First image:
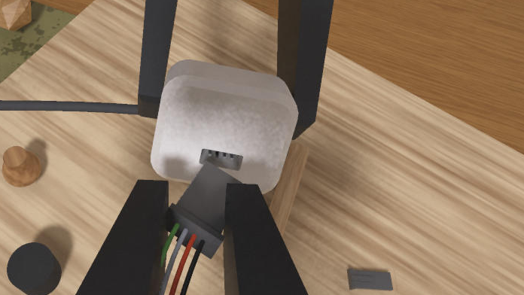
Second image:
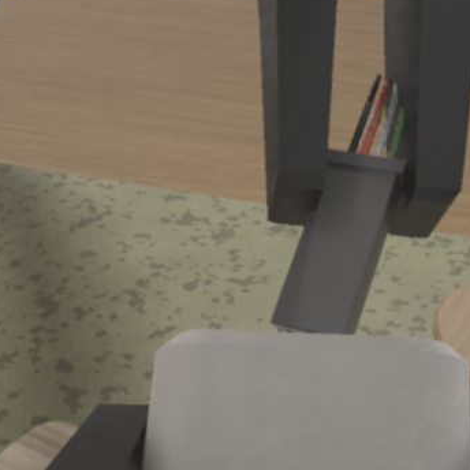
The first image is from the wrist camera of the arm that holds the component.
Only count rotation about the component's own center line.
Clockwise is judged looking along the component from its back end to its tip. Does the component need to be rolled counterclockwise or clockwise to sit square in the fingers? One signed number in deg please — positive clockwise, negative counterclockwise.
-26
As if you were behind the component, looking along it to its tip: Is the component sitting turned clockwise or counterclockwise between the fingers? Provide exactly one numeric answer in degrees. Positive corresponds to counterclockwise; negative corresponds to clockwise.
-26
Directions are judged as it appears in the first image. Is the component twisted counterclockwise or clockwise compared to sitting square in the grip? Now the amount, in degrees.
Clockwise, 26°
